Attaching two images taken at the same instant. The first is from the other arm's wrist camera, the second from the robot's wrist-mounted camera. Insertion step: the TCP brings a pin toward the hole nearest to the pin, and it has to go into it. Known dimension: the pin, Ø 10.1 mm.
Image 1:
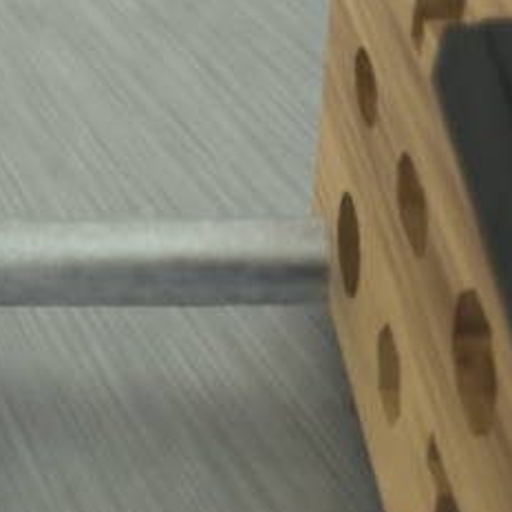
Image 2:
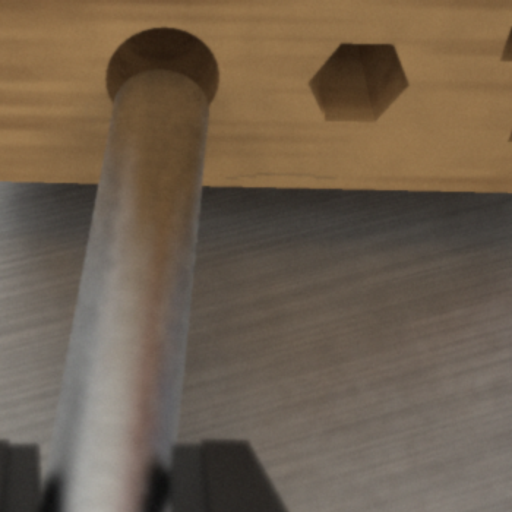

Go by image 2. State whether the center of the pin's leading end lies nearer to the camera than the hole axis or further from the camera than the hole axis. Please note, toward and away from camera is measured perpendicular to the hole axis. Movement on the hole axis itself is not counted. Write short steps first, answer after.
Image 2: tip at (161, 110), hole at (162, 80)
Image 1: tip at (325, 259), hole at (348, 244)
Let g be the gap along the axis, d the offset away from image 2's camera, and s the offset to the right in image 2
s ≈ -0.1 mm
In image 2 it looks 3.1 mm out along the axis: 0.54 g + 0.84 d = 3.1
In image 1 it looks 2.6 mm out along the axis: 0.98 g + 0.12 d - 0.16 s = 2.6
Solving: g = 2.4 mm, d = 2.2 mm
Answer: Further
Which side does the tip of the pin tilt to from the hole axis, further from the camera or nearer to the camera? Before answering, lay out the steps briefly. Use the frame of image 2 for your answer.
Tip at (161, 110)
30 mm back along its center line: (130, 328)
If it were straight, that would be at (160, 314)
The difference has a component of 15.4 px further from the camera
At about 8.06 px/mm, that's 15.4 / 8.06 = 1.9 mm
Its rear end leans asin(1.9 / 30) = 4° that way, so its tip points nearer to the camera
Answer: Nearer
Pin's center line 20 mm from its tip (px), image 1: (147, 261)
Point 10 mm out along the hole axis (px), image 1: (258, 245)
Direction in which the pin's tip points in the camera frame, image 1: [0.99, -0.03, -0.11]
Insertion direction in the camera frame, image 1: [1.00, -0.01, 0.00]
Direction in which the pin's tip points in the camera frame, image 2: [0.12, -0.81, 0.57]
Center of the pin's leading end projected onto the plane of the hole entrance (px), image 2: (161, 97)
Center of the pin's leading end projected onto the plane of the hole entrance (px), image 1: (346, 259)
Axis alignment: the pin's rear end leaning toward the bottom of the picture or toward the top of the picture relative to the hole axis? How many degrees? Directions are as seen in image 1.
0°
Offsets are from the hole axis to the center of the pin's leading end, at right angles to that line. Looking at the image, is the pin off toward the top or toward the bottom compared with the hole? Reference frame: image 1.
It's off toward the bottom of the image.
